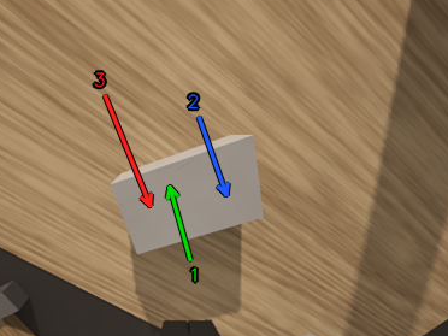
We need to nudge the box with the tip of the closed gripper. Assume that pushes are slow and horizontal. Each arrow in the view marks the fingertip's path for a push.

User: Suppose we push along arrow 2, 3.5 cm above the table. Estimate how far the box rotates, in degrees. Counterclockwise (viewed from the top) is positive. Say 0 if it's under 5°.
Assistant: -41
